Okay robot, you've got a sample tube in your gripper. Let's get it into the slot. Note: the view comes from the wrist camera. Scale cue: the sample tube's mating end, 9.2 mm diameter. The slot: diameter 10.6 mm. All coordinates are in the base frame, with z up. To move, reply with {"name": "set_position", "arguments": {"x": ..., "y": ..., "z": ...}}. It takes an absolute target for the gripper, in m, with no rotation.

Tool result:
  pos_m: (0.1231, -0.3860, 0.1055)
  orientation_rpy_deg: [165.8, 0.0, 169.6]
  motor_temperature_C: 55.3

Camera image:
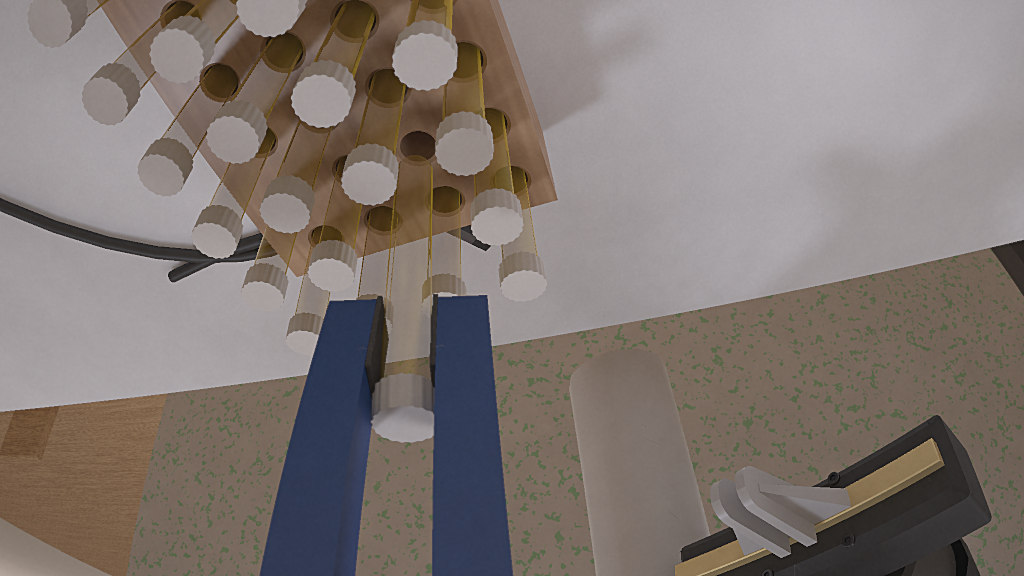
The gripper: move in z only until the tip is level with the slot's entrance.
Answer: {"name": "set_position", "arguments": {"x": 0.1231, "y": -0.3860, "z": 0.0903}}

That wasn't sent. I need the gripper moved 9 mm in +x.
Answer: {"name": "set_position", "arguments": {"x": 0.1321, "y": -0.3860, "z": 0.1055}}

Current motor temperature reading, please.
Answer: 55.3 C
